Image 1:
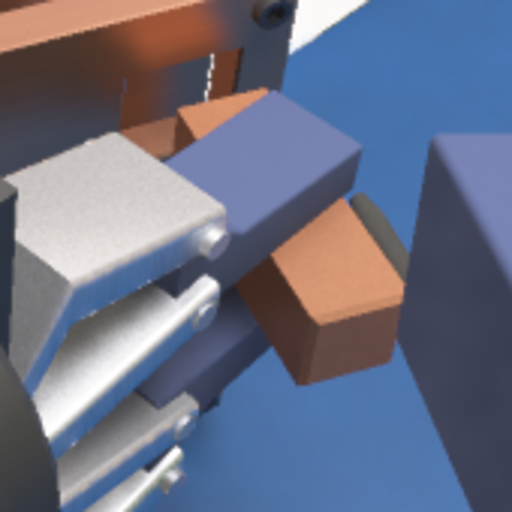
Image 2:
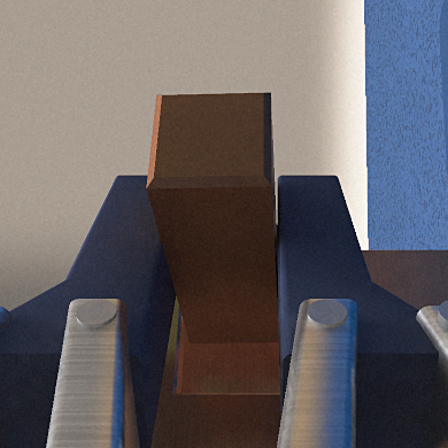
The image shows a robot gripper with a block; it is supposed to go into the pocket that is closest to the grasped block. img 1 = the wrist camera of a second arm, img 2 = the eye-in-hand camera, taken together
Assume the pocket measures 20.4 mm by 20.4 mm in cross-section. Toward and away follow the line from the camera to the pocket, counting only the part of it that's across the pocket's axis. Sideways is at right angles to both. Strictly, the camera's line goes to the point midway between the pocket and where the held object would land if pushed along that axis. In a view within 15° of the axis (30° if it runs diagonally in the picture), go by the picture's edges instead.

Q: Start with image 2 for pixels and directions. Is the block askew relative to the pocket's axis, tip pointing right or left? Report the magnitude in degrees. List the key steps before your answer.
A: Tip at [235, 305]
30 mm back along its center line: [222, 214]
If it were straight, that would be at [229, 208]
The difference has a component of 7.7 px left
At about 6.67 px/mm, that's 7.7 / 6.67 = 1.2 mm
Its tail end leans asin(1.2 / 30) = 2° that way, so its tip points right
Final answer: right, 2°
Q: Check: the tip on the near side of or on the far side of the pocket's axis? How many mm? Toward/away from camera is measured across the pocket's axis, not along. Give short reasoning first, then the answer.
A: Image 2: tip at [235, 305], pocket at [234, 338]
Image 1: tip at [214, 129], pocket at [178, 109]
Let g be the gap along the axis, d the offset away from image 2's camera, and s the offset to the right in image 2
s ≈ 0.6 mm
In image 2 it looks 6.0 mm out along the axis: 0.44 g + 0.9 d = 6.0
In image 1 it looks 6.1 mm out along the axis: 0.78 g + 0.25 d + 0.57 s = 6.1
Solving: g = 6.2 mm, d = 3.6 mm
Final answer: far side, 3.6 mm
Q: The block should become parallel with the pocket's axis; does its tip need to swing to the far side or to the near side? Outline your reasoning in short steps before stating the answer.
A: Tip at [235, 305]
30 mm back along its center line: [222, 214]
If it were straight, that would be at [229, 208]
The difference has a component of 5.7 px to the near side
At about 5.41 px/mm, that's 5.7 / 5.41 = 1.1 mm
Its tail end leans asin(1.1 / 30) = 2° that way, so its tip points to the far side
Final answer: near side
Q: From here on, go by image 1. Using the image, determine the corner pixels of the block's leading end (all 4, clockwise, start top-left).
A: [180, 108], [257, 90], [247, 150], [172, 168]
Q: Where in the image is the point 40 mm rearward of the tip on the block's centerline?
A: [326, 300]
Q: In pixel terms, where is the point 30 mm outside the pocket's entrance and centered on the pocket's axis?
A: [262, 234]
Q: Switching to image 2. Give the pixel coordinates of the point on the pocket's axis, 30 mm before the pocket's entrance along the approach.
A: [228, 251]
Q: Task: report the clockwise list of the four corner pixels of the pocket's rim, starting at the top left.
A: [183, 290], [288, 290], [291, 391], [175, 391]
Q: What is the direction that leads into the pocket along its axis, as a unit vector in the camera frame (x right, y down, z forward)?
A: [0.00, 0.60, 0.80]
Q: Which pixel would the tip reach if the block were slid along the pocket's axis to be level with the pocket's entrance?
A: [236, 321]
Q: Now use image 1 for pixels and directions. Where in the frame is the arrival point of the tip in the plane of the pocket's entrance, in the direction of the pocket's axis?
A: [197, 105]
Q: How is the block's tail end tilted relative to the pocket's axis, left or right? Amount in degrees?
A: left, 1°
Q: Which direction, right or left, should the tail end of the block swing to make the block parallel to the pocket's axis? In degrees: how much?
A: right, 1°
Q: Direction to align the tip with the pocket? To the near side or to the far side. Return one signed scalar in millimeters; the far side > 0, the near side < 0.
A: -2.0
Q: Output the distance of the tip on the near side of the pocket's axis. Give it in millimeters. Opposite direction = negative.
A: -2.0
